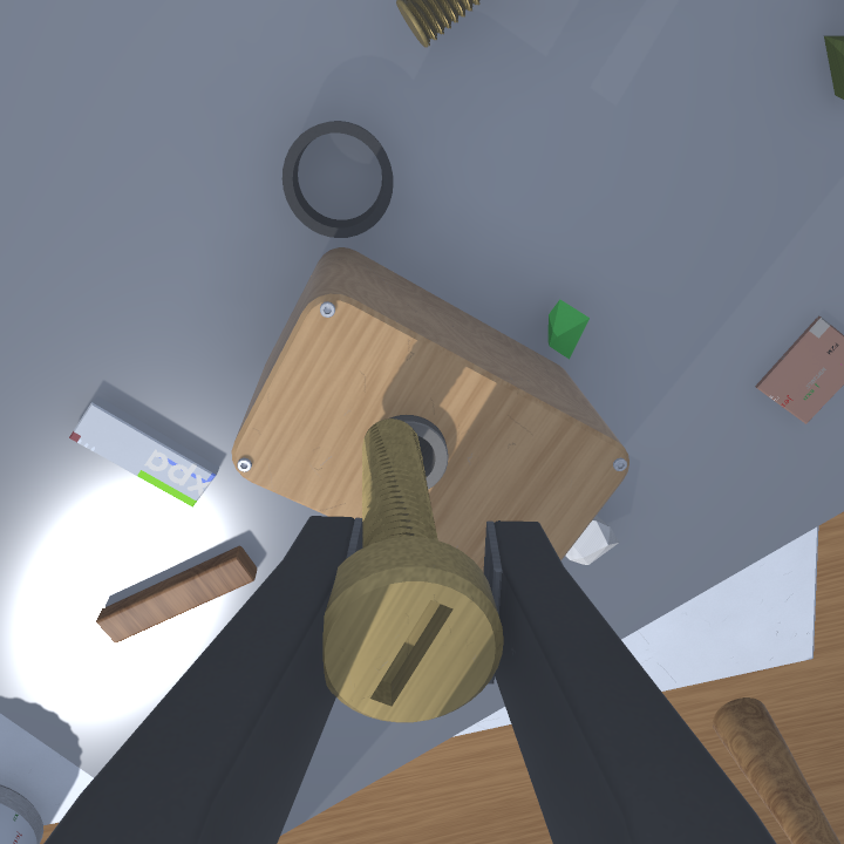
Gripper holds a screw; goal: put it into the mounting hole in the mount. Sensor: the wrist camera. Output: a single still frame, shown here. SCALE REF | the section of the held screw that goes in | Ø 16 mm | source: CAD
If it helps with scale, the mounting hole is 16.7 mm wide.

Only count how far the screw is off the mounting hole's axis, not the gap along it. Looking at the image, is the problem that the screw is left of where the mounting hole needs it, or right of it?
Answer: It's left of it.
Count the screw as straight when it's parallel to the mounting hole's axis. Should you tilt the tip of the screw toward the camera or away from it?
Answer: toward
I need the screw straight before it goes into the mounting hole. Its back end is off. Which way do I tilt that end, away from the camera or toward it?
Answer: Away from the camera.
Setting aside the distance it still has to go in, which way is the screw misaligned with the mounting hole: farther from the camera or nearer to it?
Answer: Nearer
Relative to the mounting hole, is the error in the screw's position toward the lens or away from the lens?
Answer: Toward the lens
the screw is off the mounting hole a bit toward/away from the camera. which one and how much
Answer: toward, 7.3 mm
